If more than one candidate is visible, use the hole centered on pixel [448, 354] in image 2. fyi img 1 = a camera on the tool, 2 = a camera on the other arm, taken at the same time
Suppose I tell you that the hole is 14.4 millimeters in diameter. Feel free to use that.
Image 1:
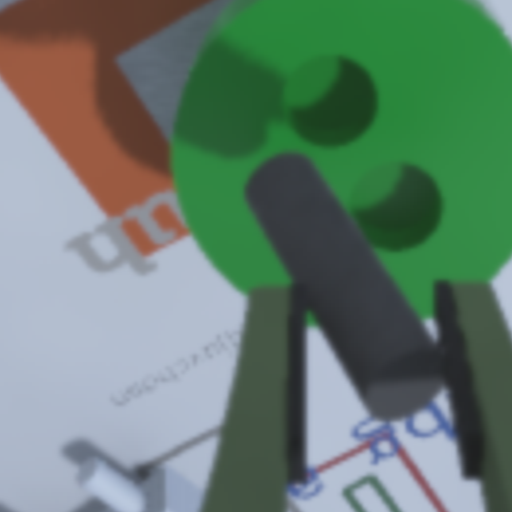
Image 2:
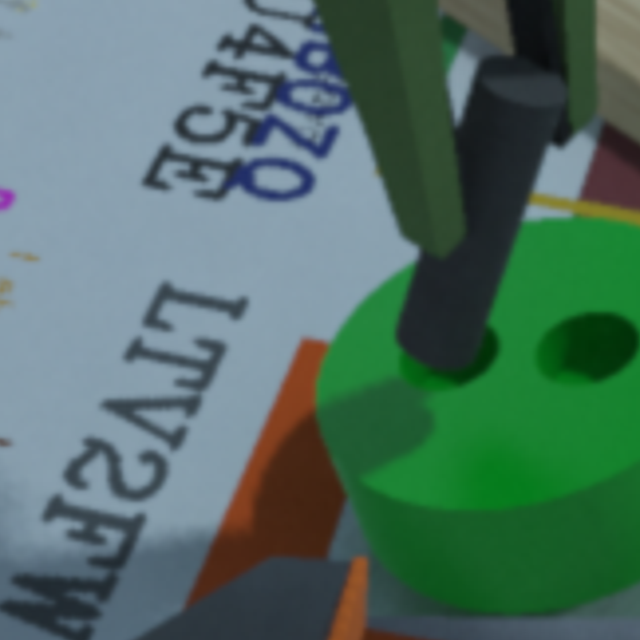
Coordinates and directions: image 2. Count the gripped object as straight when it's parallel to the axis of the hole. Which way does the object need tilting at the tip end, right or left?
Right
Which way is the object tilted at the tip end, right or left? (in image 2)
Left
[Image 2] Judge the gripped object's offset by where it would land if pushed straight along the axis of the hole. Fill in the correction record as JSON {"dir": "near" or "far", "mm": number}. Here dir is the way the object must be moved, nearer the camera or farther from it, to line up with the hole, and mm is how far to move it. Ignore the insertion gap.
{"dir": "far", "mm": 11.0}
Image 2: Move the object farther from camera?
Yes
